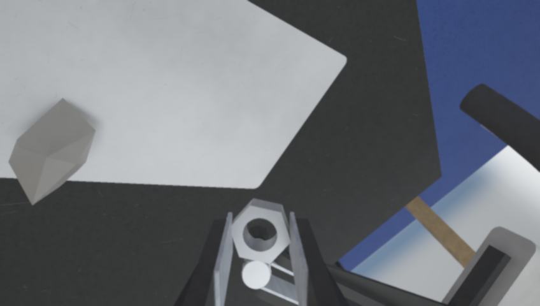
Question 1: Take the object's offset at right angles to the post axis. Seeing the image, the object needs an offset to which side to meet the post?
The left

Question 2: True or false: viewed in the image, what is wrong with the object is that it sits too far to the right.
True

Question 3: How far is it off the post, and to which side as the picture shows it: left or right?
3 mm to the right

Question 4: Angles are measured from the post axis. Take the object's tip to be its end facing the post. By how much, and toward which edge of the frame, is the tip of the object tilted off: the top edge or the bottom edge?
8.4° toward the top edge

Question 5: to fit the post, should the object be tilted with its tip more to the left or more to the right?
left

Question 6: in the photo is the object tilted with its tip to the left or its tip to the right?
right

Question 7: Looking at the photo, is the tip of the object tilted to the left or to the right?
To the right.

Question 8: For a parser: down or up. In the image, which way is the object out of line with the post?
up
